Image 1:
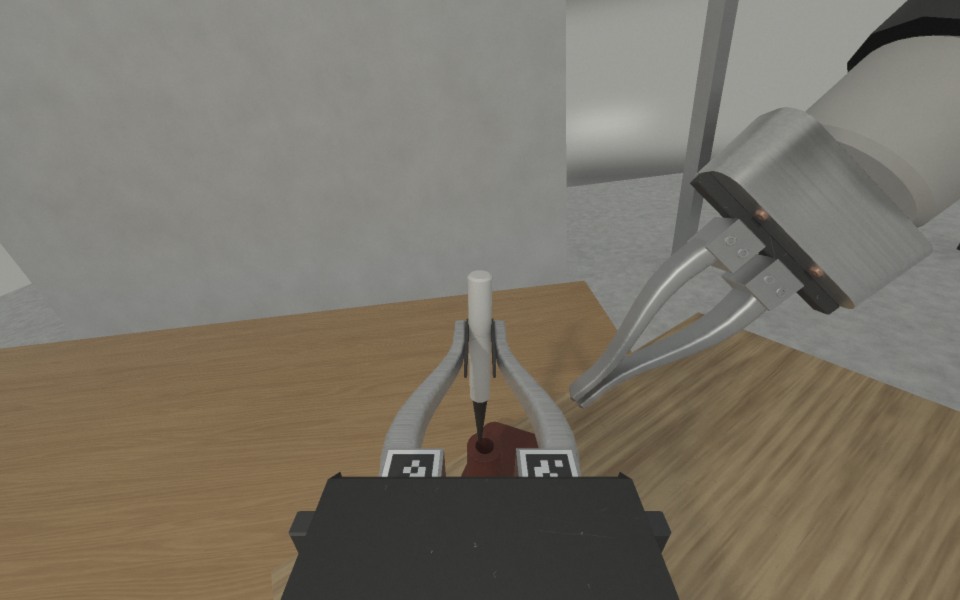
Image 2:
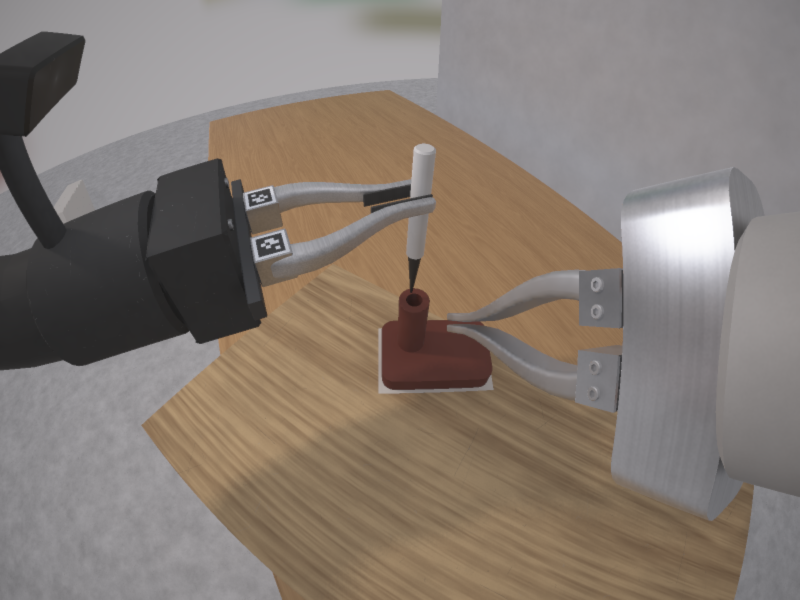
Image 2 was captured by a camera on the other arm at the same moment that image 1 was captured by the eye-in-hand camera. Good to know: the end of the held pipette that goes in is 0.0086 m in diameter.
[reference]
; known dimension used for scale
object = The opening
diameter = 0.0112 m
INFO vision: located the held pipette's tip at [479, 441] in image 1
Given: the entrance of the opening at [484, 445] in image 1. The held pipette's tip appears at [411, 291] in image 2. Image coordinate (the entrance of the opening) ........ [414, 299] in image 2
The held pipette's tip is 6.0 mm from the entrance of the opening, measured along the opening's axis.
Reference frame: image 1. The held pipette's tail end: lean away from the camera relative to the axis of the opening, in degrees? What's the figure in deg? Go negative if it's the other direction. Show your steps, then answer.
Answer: If it were straight, the held pipette would be seen about 37° from end-on
It's seen about 39° from end-on
Its tail end leans 39 - 37 = 2° farther from the camera, so its tip points closer to the camera
=> +2

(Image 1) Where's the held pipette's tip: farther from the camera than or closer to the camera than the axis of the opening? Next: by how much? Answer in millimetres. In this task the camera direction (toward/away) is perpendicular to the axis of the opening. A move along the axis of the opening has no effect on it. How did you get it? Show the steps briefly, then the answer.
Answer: Image 1: tip at [479, 441], opening at [484, 445]
Image 2: tip at [411, 291], opening at [414, 299]
Let g be the gap along the axis, d the offset away from image 1's camera, and s the offset to the right in image 1
s ≈ -2.9 mm
In image 1 it looks 2.4 mm out along the axis: 0.59 g + 0.8 d + 0.01 s = 2.4
In image 2 it looks -2.5 mm across the axis (right is positive): 0.9 d + 0.43 s = -2.5
Solving: g = 6.0 mm, d = -1.4 mm
=> closer, 1.4 mm

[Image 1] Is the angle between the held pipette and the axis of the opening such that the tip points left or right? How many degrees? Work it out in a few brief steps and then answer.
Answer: Tip at [479, 441]
50 mm back along its center line: [479, 375]
If it were straight, that would be at [481, 377]
The difference has a component of 1.9 px left
At about 1.94 px/mm, that's 1.9 / 1.94 = 1.0 mm
Its tail end leans asin(1.0 / 50) = 1° that way, so its tip points right
=> right, 1 degree

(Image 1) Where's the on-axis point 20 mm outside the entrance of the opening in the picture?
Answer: [485, 423]

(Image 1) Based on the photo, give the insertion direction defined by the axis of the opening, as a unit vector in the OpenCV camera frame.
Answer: [-0.02, 0.85, 0.52]

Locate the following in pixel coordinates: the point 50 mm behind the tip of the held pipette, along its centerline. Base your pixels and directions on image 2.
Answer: [416, 236]

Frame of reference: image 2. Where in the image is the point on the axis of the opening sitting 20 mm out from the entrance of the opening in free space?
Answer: [415, 281]

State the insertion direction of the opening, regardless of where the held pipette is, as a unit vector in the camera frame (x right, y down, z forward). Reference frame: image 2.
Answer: [-0.02, 0.60, 0.80]

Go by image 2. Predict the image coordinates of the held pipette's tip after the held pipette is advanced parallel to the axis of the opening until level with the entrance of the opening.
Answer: [410, 297]

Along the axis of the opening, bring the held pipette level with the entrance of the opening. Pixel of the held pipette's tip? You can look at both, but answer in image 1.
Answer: [479, 447]

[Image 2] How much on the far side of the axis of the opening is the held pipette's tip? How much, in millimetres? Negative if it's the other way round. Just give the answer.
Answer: +2.0

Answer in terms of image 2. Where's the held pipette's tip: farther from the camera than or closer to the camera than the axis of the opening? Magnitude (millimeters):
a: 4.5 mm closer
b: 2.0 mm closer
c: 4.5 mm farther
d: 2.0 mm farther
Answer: d
